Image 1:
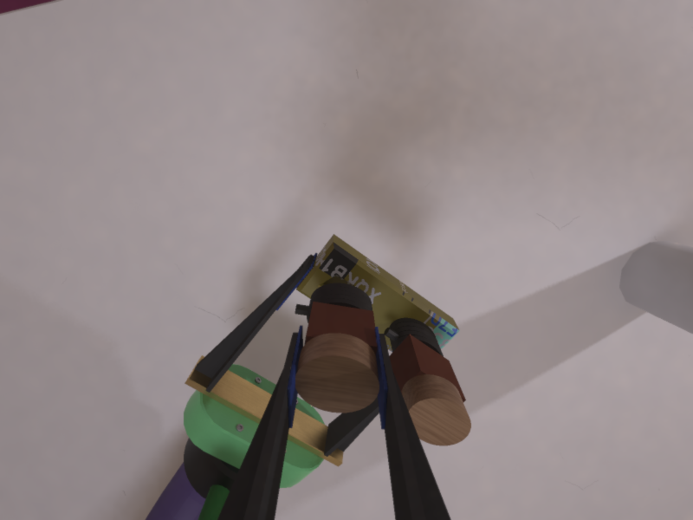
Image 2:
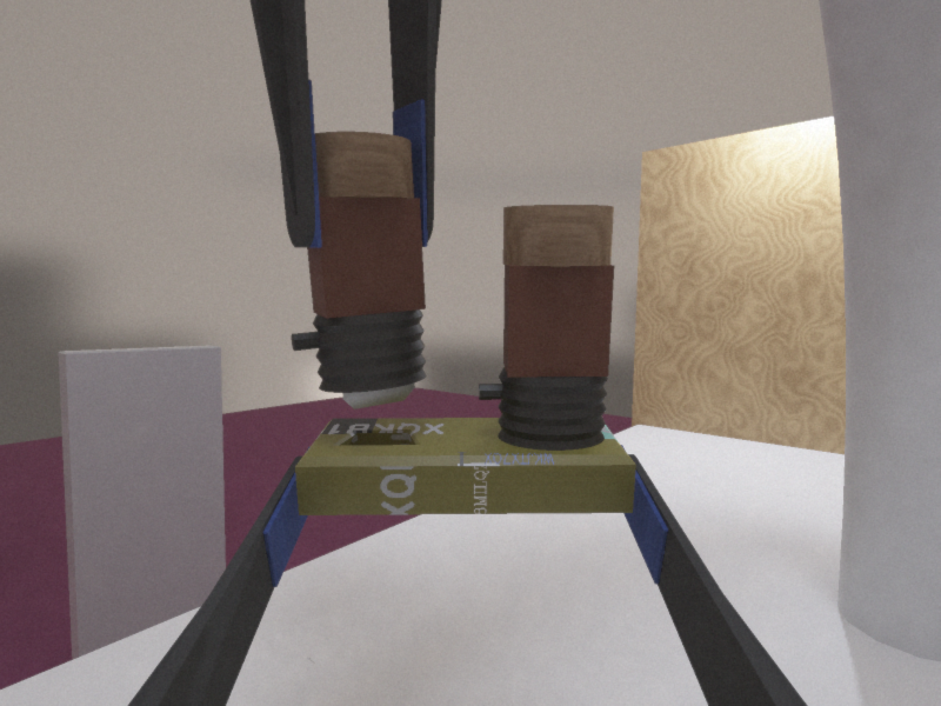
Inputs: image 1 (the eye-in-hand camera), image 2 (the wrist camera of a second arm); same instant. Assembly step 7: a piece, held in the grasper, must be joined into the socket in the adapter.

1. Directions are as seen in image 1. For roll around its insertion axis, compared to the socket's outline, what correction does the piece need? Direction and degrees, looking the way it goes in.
Clockwise 27°
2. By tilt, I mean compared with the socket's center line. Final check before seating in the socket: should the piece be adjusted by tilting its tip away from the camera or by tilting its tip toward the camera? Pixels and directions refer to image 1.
It should be adjusted by tilting its tip 2° toward the camera.
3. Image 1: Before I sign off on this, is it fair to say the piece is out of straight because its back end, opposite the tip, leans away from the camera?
No
